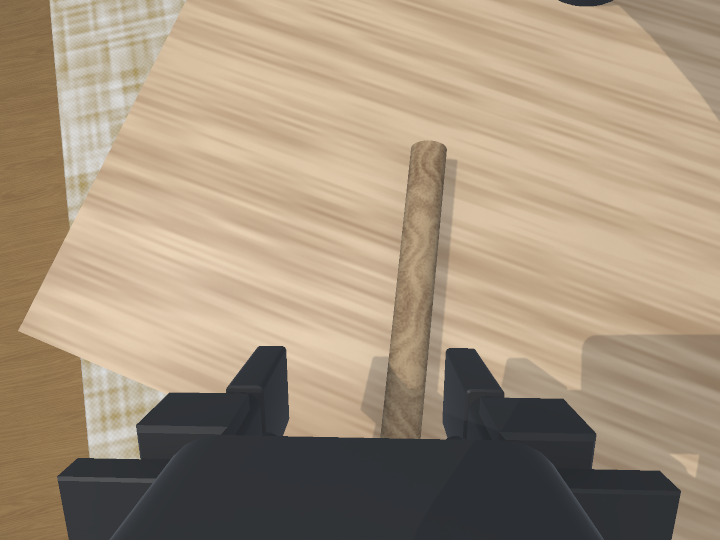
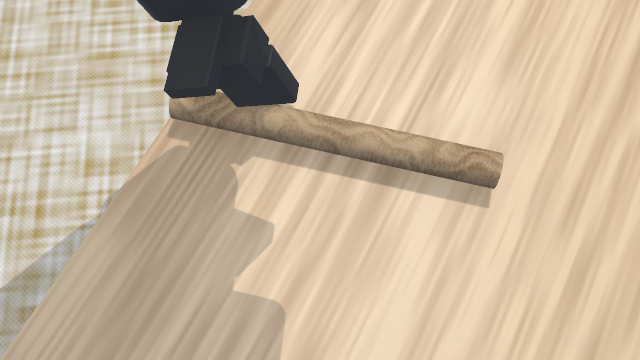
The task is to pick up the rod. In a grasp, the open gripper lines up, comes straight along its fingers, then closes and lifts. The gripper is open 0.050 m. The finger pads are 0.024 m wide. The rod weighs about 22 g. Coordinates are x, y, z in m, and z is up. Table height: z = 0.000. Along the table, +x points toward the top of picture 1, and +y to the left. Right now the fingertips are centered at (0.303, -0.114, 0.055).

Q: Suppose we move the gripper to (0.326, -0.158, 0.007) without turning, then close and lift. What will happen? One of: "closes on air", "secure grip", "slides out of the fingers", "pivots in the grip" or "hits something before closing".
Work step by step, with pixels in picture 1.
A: Open fingertips: (407, 316) and (517, 317)
Their height above the table: 0.007 m
Way in: a finger hits the rod at (407, 356).
Answer: hits something before closing

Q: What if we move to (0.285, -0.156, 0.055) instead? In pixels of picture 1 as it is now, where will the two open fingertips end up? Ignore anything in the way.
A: (420, 445) and (582, 448)
